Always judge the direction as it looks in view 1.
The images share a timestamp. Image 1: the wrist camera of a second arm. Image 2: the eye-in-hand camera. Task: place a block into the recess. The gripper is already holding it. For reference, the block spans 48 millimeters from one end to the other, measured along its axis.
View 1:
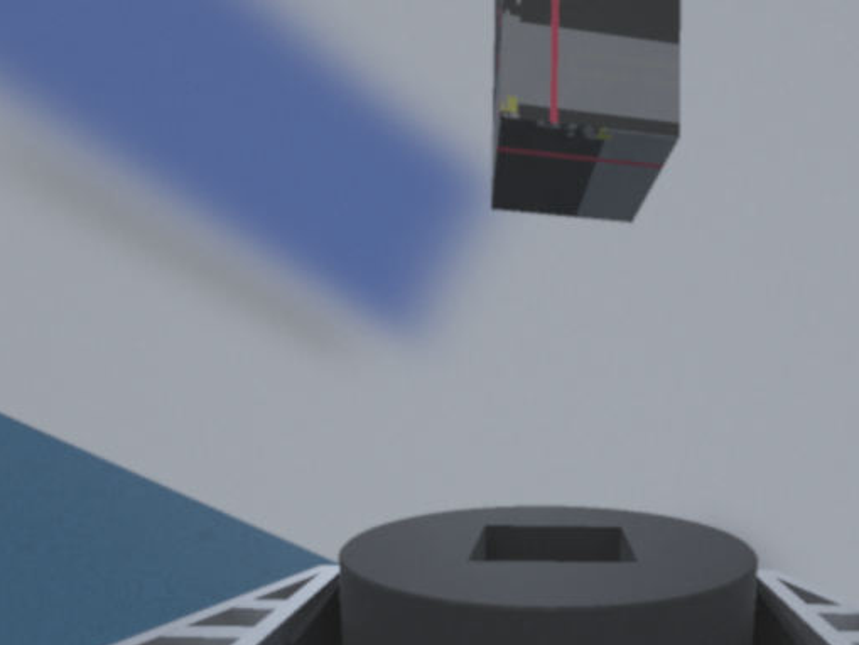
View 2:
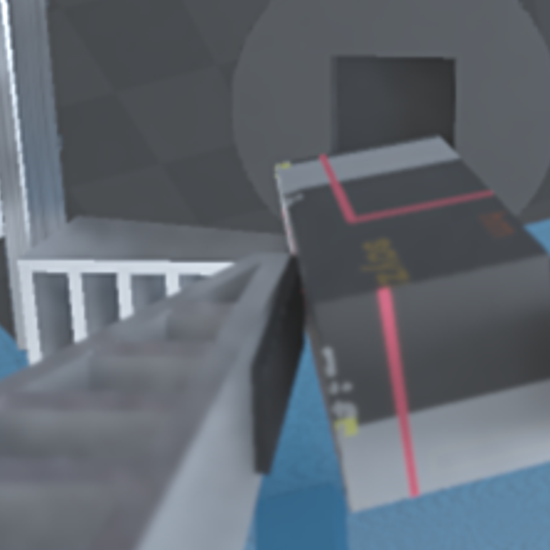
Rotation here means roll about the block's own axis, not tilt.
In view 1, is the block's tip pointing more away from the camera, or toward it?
Toward
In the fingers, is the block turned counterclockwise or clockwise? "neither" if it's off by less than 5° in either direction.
Clockwise
